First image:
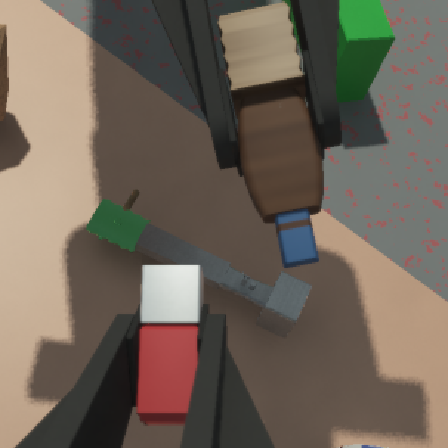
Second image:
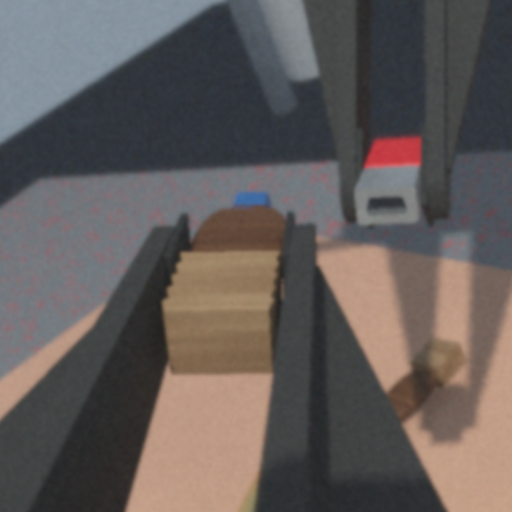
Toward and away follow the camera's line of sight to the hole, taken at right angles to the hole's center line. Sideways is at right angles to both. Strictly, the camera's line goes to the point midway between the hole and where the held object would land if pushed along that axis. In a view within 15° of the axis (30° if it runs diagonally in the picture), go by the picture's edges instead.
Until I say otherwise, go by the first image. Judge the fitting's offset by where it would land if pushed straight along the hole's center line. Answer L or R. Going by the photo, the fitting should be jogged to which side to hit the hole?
L

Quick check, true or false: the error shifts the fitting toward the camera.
True

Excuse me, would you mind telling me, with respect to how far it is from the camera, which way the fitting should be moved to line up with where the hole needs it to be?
Farther from the camera

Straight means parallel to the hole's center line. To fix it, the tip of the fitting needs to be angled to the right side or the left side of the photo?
It needs to be angled to the left side.

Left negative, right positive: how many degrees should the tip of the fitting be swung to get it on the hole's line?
-10°

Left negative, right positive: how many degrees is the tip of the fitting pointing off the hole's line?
10°
